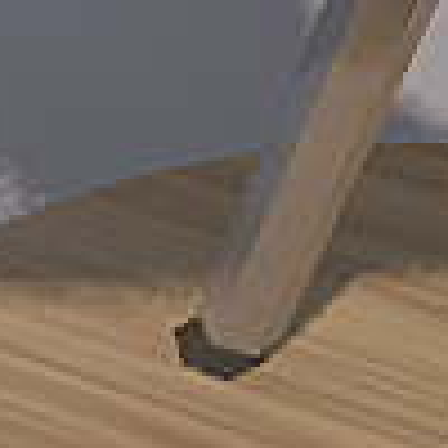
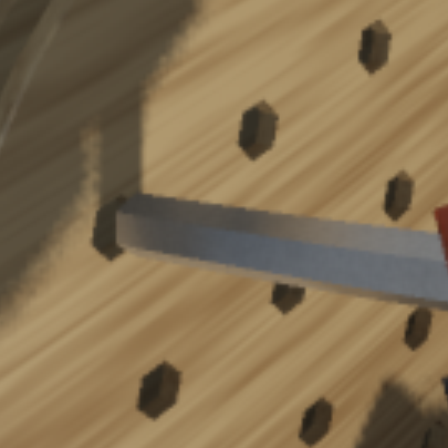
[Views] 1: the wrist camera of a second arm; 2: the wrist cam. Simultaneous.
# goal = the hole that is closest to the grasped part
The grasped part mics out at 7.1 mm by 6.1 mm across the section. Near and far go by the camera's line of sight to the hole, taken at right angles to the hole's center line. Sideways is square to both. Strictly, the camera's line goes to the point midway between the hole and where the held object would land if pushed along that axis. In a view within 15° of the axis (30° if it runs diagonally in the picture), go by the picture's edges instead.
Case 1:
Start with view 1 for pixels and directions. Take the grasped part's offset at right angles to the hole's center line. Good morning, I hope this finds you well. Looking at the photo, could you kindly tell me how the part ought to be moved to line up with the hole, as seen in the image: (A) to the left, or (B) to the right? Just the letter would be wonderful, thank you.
A
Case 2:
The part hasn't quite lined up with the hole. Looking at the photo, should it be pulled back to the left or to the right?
It should be pulled back to the left.
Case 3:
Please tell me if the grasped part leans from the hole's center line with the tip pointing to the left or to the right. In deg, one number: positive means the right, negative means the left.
-5
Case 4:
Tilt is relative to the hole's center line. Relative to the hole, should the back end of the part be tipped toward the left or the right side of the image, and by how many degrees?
Toward the left side, 5 degrees
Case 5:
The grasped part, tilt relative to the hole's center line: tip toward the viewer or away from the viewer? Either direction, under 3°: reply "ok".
toward
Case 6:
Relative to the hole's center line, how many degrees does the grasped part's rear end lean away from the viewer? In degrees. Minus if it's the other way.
4
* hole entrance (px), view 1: (218, 345)
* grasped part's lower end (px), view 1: (237, 327)
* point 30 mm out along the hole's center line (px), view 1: (306, 55)
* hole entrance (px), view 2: (116, 228)
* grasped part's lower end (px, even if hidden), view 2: (133, 223)
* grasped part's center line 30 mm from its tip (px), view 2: (360, 260)
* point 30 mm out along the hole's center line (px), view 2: (327, 299)
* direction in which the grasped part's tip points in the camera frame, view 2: [-0.70, 0.05, 0.72]
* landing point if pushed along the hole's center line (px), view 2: (121, 219)
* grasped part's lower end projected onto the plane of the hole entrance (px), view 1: (231, 344)
